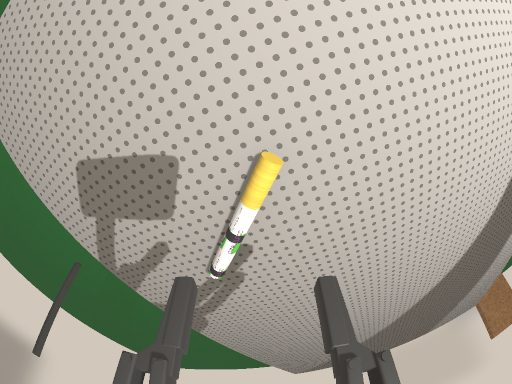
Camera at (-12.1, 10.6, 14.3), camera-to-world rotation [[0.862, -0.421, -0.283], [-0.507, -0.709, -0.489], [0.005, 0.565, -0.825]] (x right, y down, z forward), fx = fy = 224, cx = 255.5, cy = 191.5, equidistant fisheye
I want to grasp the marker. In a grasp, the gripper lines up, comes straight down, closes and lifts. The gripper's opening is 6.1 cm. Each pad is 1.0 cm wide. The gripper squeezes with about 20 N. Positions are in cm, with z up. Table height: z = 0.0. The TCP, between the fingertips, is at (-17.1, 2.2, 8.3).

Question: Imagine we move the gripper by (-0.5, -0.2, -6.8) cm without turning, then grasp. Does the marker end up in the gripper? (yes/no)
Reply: no
